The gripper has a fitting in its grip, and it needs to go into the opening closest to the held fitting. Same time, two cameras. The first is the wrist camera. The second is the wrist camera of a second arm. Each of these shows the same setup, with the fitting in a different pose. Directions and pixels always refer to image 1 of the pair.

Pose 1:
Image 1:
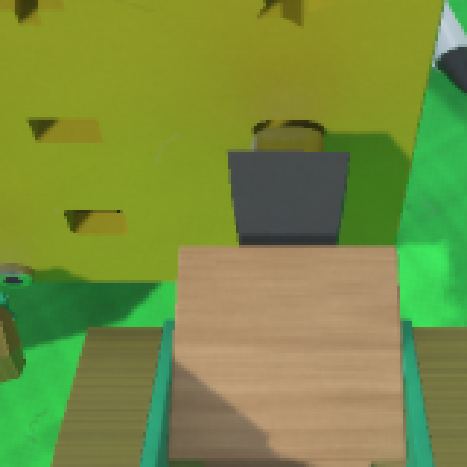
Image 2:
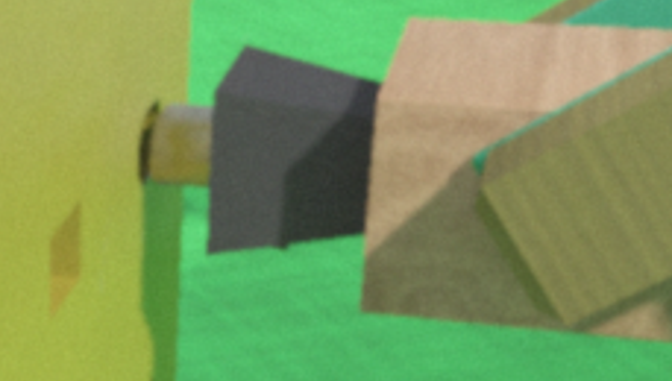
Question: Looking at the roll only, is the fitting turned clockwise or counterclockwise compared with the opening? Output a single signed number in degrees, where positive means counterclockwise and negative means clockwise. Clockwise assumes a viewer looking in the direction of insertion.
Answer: 0
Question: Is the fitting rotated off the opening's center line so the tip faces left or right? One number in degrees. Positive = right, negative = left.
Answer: 0
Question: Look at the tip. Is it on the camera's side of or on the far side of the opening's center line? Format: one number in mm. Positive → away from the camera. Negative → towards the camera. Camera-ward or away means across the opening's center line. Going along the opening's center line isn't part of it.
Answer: 0.0

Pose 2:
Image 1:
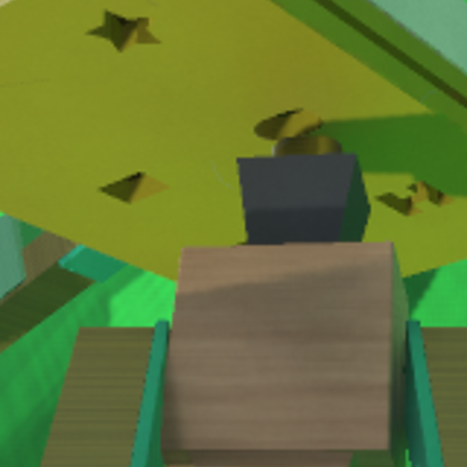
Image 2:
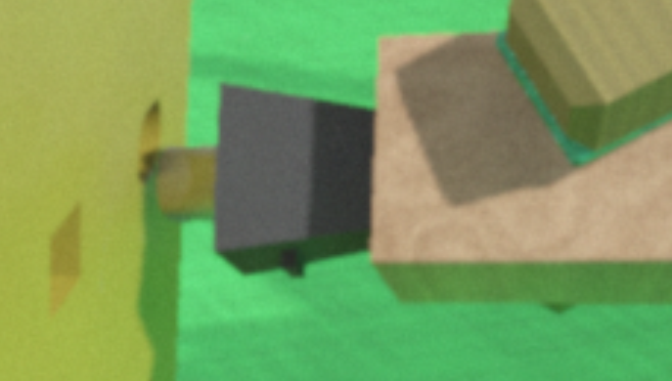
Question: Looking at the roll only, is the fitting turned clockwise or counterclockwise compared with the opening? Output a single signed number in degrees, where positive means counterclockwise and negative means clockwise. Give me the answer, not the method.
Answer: -29
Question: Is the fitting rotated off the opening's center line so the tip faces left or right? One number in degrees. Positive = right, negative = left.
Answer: 4
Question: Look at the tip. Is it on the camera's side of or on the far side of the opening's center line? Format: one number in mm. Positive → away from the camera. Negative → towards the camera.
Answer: 2.9

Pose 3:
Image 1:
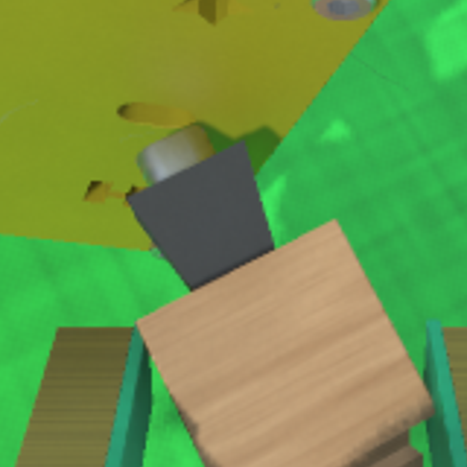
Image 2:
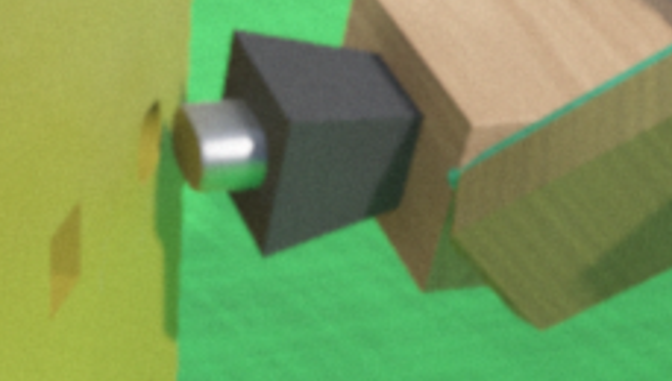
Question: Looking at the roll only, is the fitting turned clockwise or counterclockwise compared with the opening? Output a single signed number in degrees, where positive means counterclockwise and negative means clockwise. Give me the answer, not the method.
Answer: 17
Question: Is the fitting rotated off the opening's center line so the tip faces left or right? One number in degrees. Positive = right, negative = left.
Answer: -30
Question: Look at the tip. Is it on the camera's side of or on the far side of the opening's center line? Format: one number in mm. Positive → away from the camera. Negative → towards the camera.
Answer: 1.3

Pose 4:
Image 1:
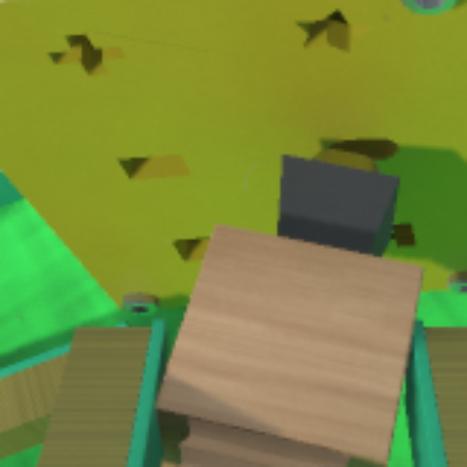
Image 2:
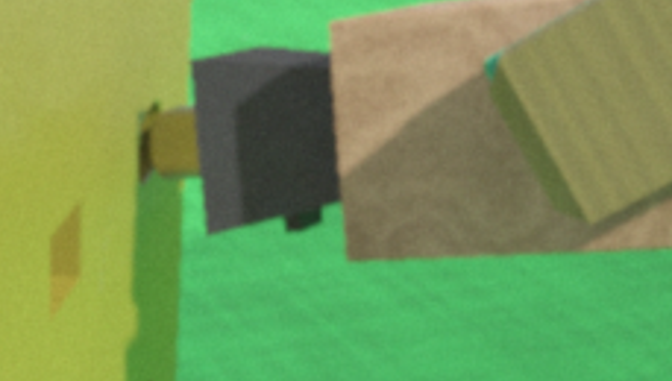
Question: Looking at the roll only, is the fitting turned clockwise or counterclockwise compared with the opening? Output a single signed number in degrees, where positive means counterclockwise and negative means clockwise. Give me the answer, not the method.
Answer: -10
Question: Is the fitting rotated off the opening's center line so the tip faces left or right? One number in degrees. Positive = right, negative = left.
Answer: 12
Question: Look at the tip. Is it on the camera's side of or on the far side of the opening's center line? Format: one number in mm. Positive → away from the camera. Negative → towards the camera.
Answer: -0.5

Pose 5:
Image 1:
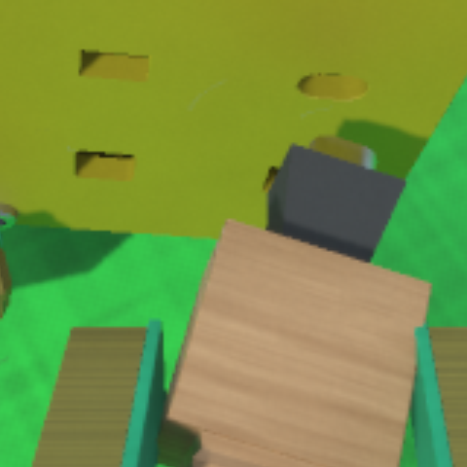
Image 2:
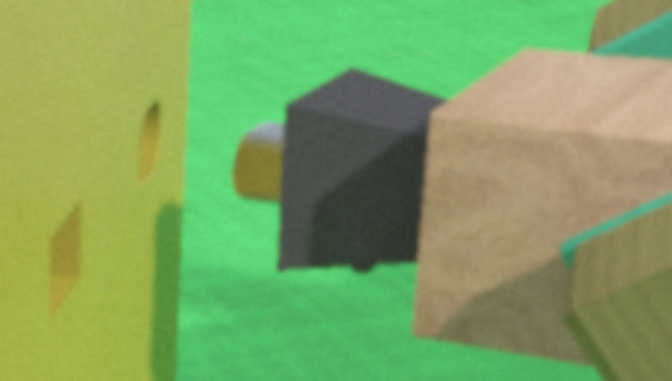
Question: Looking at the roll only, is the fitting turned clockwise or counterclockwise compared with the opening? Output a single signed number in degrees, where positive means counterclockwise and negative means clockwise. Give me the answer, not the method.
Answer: -3
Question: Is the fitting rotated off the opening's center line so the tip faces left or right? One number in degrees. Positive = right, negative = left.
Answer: 13
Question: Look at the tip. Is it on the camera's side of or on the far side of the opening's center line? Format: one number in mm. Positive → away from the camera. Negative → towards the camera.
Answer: 1.8

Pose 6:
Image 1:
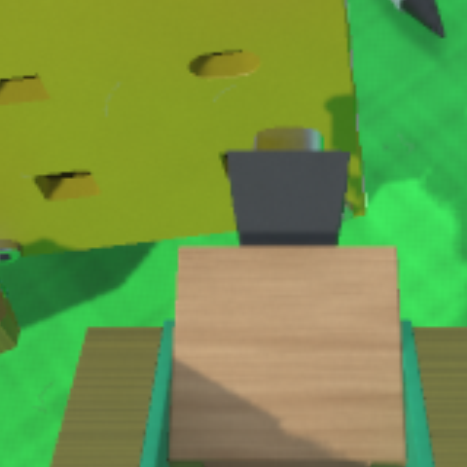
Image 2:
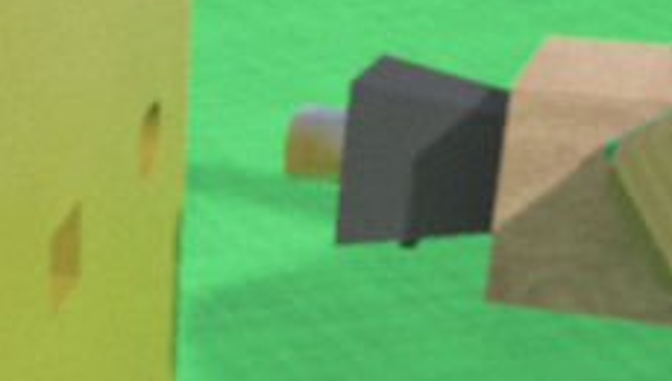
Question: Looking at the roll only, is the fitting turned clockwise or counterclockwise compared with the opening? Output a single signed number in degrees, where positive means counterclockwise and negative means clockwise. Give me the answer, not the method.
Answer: -5
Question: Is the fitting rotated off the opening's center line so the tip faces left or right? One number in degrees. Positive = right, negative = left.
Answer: 5
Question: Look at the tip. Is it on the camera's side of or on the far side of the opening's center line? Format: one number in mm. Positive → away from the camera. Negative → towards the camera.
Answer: 0.8
